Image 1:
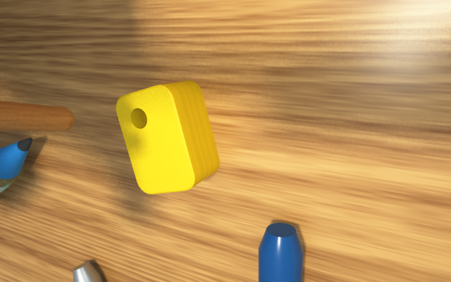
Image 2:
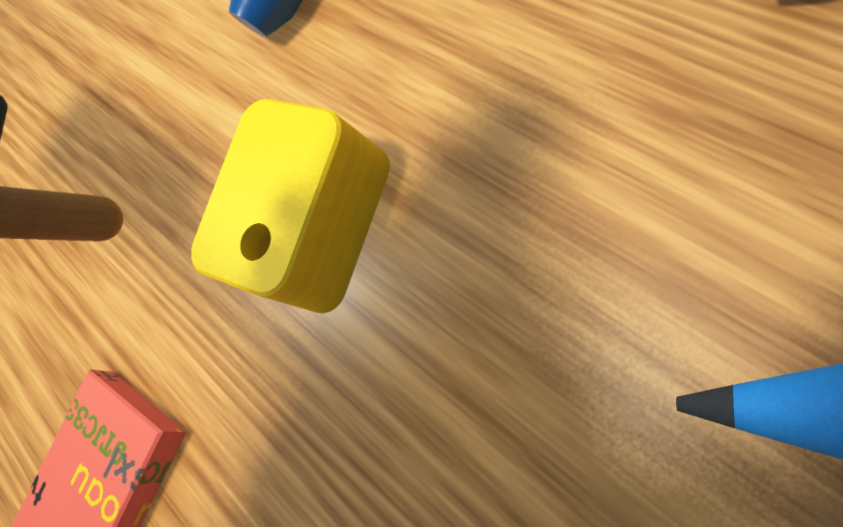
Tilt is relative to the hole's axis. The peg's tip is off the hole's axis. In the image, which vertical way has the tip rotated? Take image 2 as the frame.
Up
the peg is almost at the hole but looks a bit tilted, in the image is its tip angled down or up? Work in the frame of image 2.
its tip is angled up.
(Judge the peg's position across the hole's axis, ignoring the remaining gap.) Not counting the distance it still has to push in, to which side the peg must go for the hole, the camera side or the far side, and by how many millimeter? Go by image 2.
To the camera side, 1.0 mm.
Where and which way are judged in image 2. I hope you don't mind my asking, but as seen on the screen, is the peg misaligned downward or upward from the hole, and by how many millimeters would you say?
Downward, 4.2 mm
